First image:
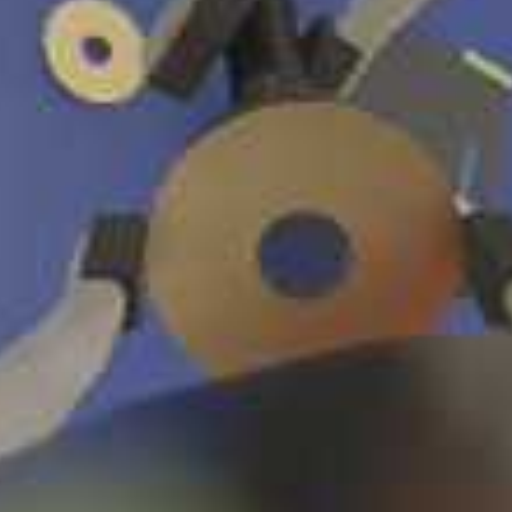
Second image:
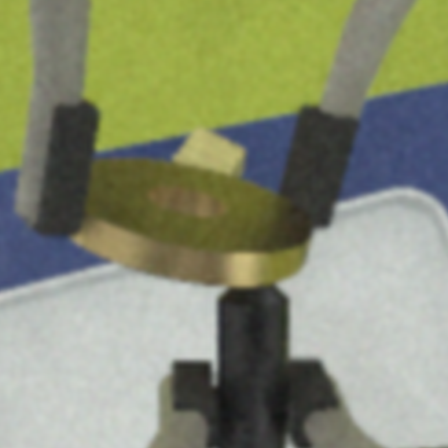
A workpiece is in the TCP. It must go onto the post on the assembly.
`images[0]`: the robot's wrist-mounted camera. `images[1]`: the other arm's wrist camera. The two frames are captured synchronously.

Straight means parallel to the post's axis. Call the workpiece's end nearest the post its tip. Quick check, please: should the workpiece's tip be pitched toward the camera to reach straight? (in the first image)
Yes

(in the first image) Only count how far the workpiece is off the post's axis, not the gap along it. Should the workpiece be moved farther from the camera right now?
No
